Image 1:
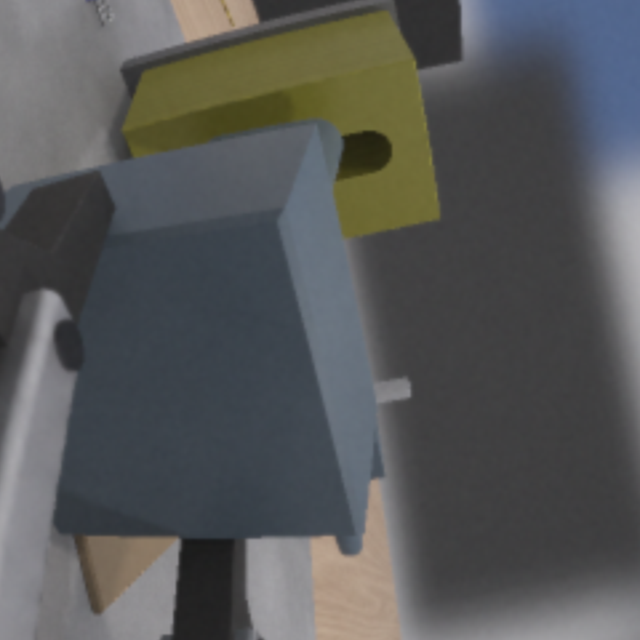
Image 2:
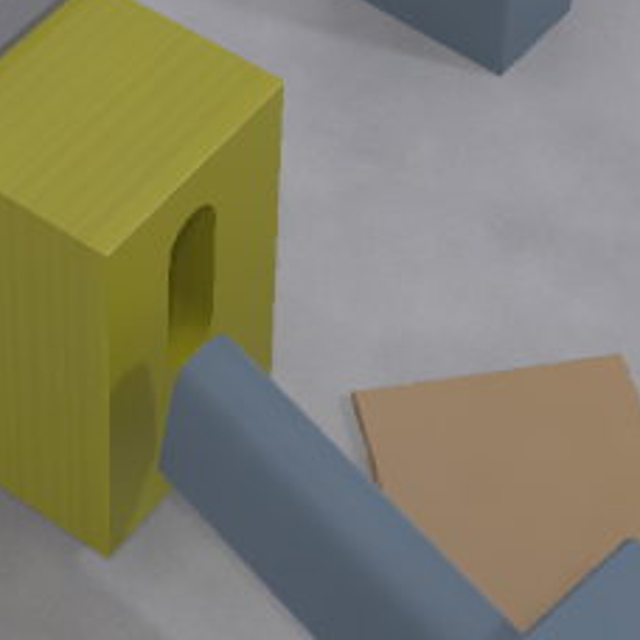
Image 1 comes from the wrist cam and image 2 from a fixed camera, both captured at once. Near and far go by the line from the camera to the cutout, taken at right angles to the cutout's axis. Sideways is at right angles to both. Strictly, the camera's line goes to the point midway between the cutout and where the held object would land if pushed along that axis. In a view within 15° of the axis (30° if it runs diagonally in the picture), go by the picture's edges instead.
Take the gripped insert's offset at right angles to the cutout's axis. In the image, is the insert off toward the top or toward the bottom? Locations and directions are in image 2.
Bottom
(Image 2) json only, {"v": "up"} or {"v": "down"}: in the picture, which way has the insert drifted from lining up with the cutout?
{"v": "down"}
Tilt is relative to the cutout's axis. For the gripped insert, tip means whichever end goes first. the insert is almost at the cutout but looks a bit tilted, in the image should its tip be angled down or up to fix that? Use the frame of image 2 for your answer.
its tip should be angled down.
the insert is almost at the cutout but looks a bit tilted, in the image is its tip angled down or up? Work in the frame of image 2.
its tip is angled up.
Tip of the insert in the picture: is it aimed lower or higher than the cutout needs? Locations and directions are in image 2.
higher
